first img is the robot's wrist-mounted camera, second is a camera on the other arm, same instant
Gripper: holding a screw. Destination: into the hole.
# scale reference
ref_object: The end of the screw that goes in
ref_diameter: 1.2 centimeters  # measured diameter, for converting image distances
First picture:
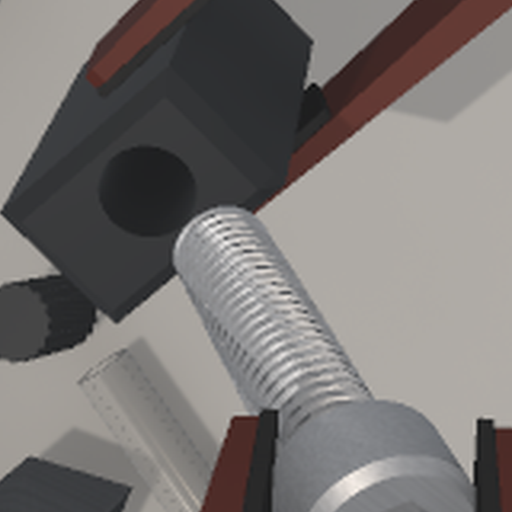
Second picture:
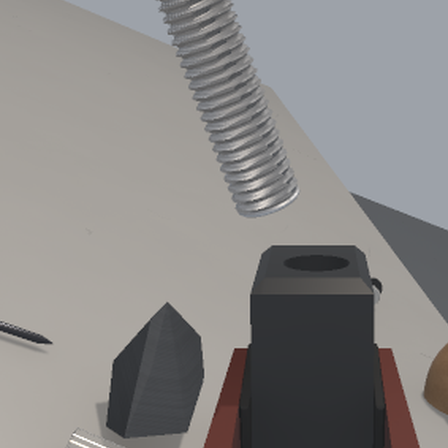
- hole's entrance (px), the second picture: (316, 262)
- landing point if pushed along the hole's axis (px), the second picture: (269, 271)
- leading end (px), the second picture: (269, 202)
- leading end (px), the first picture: (220, 248)
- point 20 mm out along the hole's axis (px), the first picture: (121, 262)
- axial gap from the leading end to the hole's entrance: 1.25 cm

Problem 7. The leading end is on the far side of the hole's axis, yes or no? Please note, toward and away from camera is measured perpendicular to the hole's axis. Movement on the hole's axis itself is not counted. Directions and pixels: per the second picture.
no
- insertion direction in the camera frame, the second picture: [0.00, 0.99, 0.13]

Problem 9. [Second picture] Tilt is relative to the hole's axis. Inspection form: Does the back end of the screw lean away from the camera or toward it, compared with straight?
The back end leans 13° toward the camera.
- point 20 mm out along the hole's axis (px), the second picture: (316, 155)
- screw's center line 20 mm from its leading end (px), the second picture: (230, 97)
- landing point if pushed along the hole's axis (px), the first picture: (231, 205)

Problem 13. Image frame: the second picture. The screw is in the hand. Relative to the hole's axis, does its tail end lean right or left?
left

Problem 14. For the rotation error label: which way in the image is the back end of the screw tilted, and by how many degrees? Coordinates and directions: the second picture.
Left, 18°
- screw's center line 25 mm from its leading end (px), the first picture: (284, 359)
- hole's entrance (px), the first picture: (147, 191)

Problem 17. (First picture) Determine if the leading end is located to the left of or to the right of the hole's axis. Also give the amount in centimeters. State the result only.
1.05 cm right
